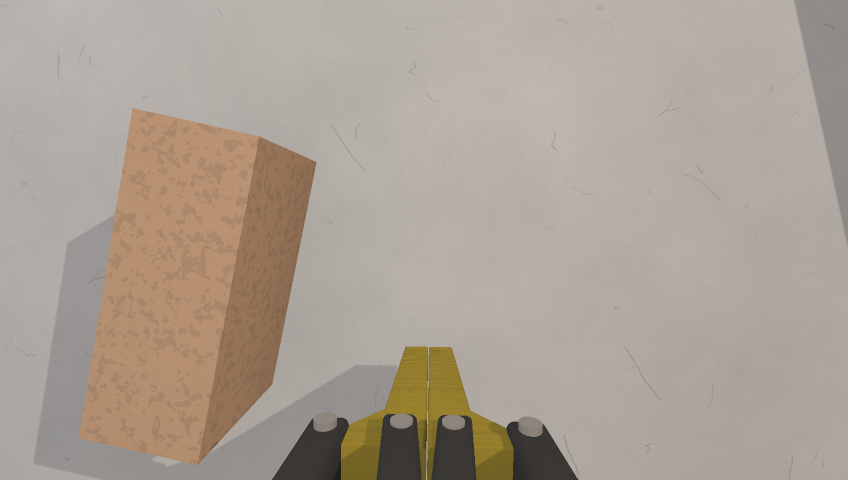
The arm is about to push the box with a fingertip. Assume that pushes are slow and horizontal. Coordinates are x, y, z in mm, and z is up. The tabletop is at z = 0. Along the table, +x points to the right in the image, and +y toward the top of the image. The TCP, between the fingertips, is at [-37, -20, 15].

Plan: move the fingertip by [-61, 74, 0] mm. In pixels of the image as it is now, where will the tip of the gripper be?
[238, 145]

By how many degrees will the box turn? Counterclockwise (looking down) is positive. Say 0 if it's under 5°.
34

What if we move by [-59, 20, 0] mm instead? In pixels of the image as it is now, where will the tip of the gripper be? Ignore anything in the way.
[250, 310]

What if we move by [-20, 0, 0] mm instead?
[368, 369]

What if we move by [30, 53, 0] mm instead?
[521, 211]
